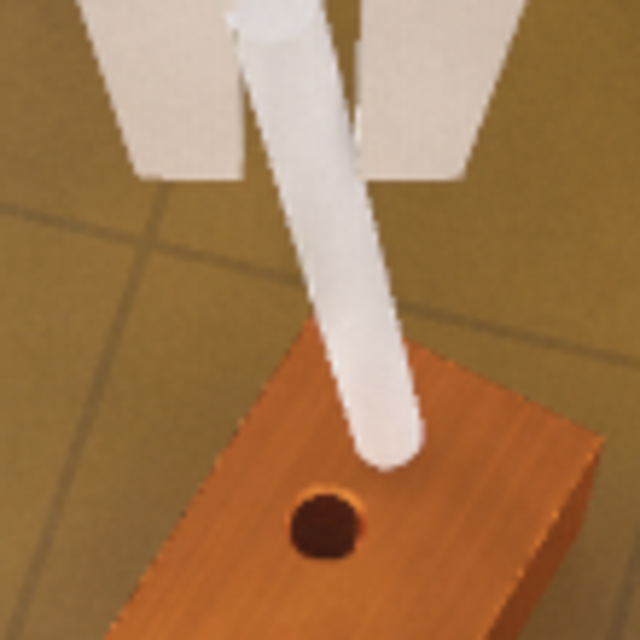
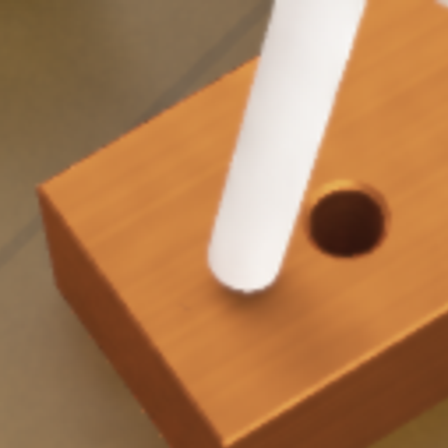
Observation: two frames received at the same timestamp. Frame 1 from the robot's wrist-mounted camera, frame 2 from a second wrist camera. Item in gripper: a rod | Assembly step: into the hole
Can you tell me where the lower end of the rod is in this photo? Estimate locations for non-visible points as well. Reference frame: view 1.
(388, 435)
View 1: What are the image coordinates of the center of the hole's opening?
(325, 523)
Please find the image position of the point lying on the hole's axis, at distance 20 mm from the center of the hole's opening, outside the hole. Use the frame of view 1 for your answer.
(330, 391)
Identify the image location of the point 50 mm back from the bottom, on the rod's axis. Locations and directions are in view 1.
(297, 94)
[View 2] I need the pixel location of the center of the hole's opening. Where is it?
(346, 219)
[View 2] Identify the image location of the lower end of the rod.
(244, 257)
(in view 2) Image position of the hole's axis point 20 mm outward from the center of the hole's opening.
(348, 67)
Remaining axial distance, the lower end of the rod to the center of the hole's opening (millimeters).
1 mm
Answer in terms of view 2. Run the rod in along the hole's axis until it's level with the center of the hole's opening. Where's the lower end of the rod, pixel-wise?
(244, 267)
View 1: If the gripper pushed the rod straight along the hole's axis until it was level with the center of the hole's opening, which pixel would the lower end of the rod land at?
(387, 444)
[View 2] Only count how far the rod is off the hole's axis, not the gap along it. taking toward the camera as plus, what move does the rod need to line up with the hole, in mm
-4 mm
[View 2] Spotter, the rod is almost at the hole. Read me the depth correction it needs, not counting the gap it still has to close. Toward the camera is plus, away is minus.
-4 mm
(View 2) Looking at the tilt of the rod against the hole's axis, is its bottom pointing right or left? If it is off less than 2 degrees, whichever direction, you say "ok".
Left
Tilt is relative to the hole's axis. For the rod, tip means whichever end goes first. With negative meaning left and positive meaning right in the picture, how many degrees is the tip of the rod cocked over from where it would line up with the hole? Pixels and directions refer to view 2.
-10°
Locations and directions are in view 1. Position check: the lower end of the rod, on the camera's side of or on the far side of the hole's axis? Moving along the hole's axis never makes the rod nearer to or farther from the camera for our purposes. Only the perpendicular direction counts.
Far side
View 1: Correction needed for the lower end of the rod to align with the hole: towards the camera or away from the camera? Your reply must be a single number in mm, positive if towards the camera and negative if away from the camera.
7
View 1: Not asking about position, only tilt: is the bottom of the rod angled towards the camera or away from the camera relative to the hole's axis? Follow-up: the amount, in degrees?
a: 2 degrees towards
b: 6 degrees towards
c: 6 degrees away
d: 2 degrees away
c
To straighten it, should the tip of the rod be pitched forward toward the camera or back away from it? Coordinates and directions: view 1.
The tip should be pitched forward toward the camera.
